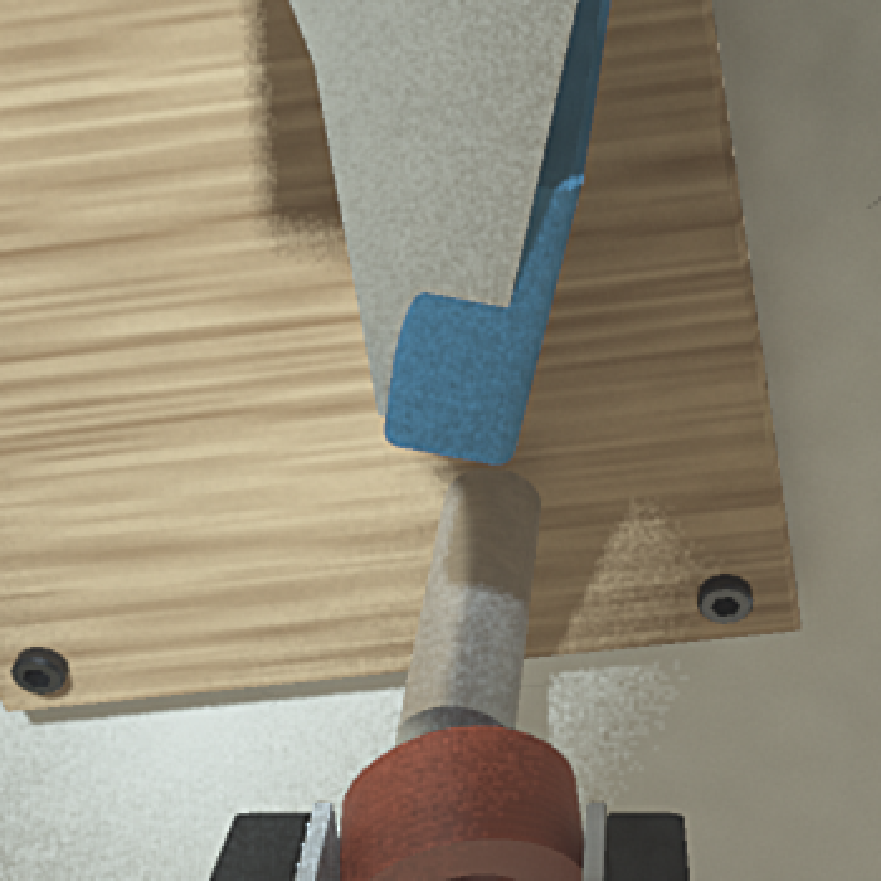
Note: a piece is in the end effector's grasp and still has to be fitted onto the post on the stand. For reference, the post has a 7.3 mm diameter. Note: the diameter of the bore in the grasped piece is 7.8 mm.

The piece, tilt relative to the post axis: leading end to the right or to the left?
Left
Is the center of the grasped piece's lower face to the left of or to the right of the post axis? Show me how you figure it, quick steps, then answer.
Leading end at [460, 799], post at [454, 746]
Gap along the axis ≈ 3.7 mm
Pushed straight on, it lands at [468, 746]
Its miss has a component of 13.7 px to the right
Scale that way ≈ 16.29 px/mm
Offset = 13.7 / 16.29 = 0.8 mm
Final answer: Right
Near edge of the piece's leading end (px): [472, 722]
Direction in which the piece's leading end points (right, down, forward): [-0.18, -0.51, 0.84]
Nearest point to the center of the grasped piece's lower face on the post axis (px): [446, 798]
